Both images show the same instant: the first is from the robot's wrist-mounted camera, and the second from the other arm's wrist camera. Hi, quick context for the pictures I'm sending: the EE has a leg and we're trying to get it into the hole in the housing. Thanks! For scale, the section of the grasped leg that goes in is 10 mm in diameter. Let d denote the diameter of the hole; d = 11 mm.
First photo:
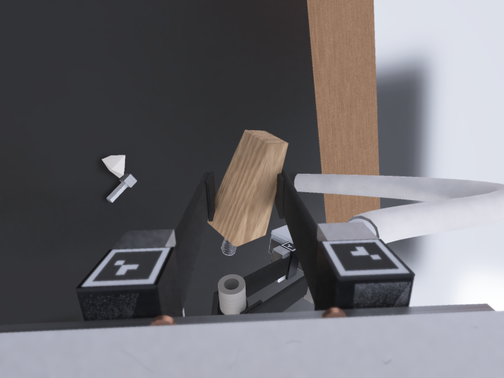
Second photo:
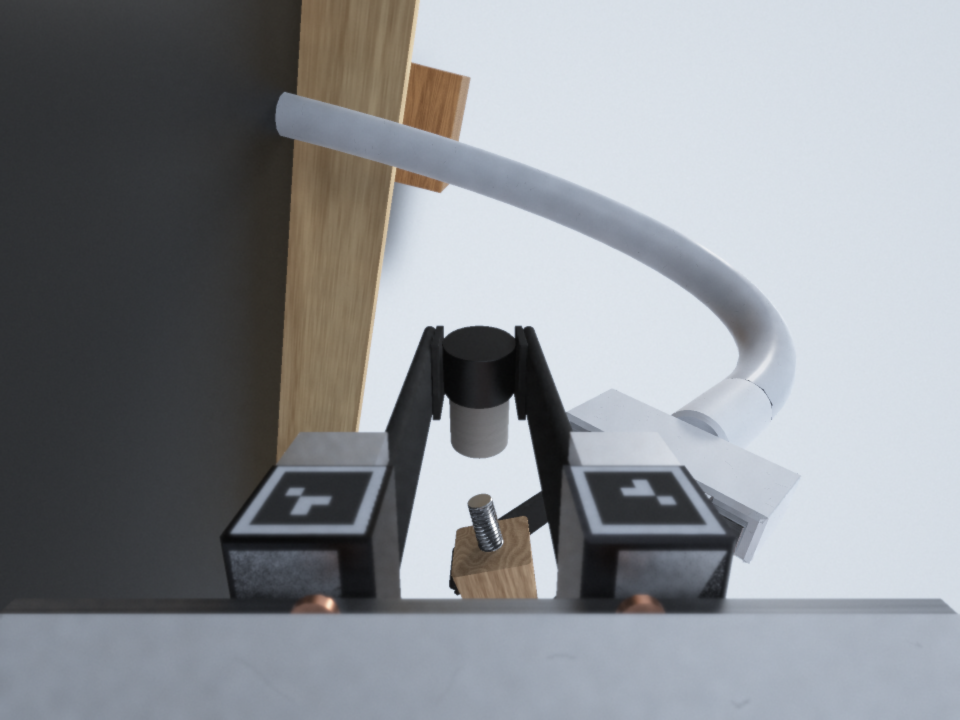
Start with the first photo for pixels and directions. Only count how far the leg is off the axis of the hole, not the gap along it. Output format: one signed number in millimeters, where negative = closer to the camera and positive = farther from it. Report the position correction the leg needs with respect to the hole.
1.0
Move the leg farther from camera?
Yes
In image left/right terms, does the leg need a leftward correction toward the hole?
No
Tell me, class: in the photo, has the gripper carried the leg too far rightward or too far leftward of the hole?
It has carried it too far leftward.
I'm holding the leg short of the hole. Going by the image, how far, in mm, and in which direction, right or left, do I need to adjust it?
1.1 mm, right
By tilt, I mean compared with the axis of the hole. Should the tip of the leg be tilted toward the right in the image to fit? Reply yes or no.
yes
